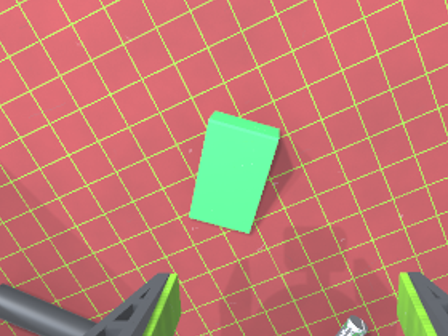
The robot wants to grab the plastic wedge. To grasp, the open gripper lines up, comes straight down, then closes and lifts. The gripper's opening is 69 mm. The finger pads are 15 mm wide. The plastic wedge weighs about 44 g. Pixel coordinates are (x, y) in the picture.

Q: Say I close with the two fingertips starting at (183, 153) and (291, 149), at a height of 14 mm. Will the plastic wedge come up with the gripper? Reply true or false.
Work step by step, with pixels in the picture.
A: Way in: clear.
The fingers overlap it by 11 mm from their tips.
Width at the pads: 49 mm
Once gripped, the pads press on it about 15° from head-on.
Weight: about 44 g
Center of mass: (235, 163), 11 mm horizontally from the middle of where it's gripped
The pads can hold that.
Answer: true
